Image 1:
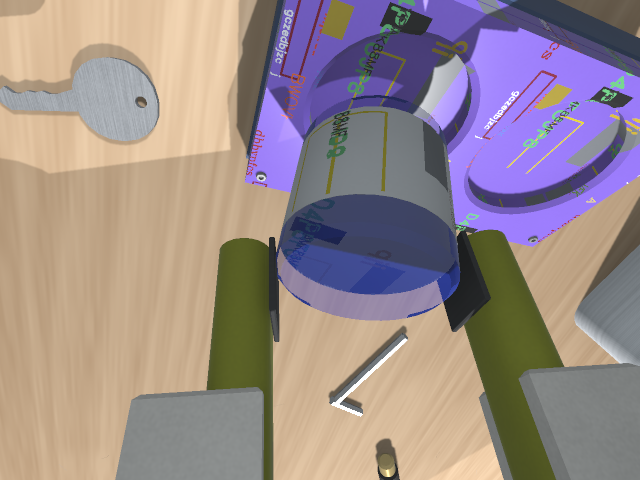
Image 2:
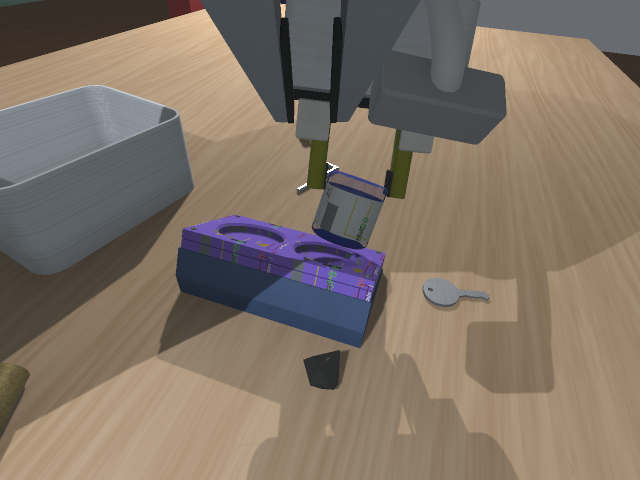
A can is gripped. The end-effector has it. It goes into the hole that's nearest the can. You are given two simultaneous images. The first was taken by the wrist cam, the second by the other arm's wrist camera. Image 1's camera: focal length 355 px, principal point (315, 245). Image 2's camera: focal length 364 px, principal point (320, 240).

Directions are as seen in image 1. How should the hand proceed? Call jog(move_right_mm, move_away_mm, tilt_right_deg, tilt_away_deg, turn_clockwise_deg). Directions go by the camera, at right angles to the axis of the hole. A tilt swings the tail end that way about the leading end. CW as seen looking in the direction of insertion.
jog(6.7, -3.2, 7, 3, 0)
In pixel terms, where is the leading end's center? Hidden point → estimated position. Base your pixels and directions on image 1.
(372, 155)
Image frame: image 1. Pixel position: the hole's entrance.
(388, 120)
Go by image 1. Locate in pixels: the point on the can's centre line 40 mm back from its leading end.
(364, 263)
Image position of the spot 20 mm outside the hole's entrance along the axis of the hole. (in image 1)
(396, 164)
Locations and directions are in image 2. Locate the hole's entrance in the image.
(328, 252)
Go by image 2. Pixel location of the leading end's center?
(338, 238)
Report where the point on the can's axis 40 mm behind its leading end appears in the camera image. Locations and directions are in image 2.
(356, 188)
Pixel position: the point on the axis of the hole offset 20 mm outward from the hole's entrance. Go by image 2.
(333, 227)
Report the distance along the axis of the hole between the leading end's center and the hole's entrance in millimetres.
11.0 mm
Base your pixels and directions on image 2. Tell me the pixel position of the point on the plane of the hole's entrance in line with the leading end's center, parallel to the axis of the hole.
(335, 252)
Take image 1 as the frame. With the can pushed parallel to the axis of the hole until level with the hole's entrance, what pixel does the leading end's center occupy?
(369, 132)
